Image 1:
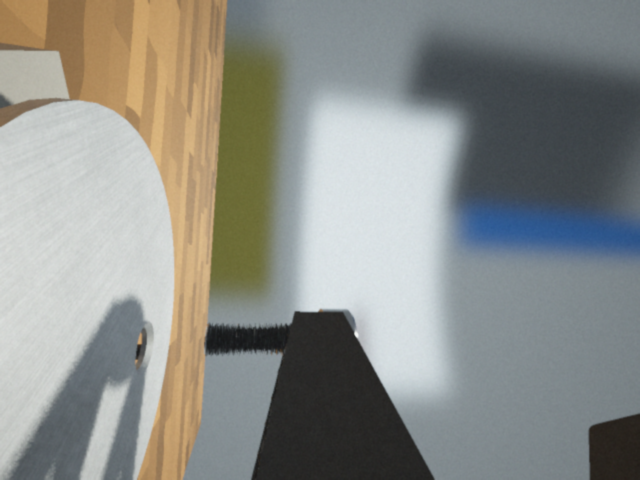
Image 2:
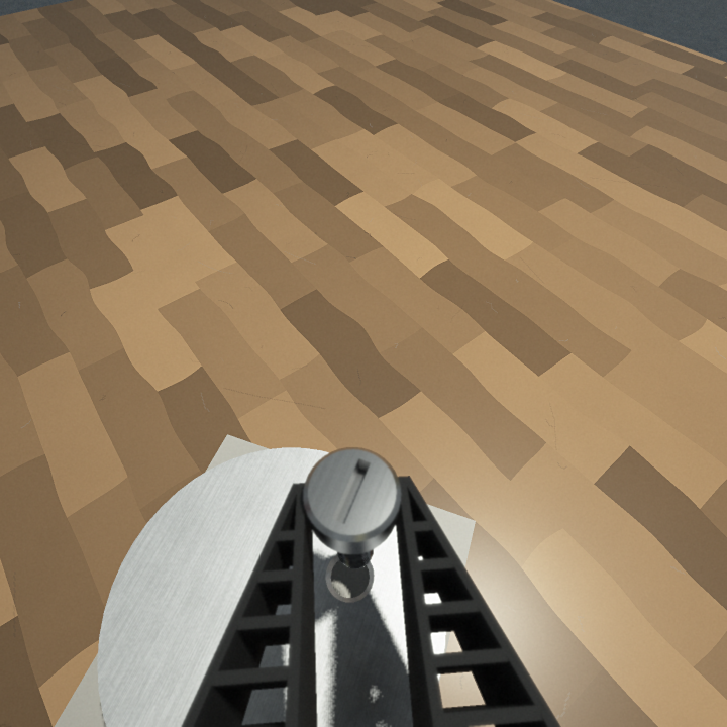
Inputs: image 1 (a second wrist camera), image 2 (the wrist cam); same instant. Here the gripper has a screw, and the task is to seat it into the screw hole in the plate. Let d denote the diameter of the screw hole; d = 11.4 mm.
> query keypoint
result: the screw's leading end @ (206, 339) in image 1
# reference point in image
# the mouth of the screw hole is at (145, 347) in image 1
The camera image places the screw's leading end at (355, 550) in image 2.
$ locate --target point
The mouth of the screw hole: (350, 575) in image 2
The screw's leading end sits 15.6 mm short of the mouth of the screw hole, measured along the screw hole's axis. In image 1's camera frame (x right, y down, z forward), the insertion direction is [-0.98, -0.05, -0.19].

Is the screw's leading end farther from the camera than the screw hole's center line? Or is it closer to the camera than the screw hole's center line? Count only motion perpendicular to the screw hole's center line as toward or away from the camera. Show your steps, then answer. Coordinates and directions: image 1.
Tip at (206, 339), screw hole at (145, 347)
Gap along the axis ≈ 15.6 mm
Pushed straight in, it lands at (149, 339)
Its miss has a component of 3.1 px farther from the camera
Scale that way ≈ 1.1 px/mm
Offset = 3.1 / 1.1 = 2.8 mm
Answer: Farther
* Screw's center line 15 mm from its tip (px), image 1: (257, 339)
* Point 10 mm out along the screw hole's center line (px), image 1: (183, 347)
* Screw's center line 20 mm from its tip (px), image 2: (354, 527)
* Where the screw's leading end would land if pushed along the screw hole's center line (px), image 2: (356, 564)
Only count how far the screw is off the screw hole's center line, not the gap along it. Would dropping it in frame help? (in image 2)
Yes
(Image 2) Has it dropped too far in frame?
No
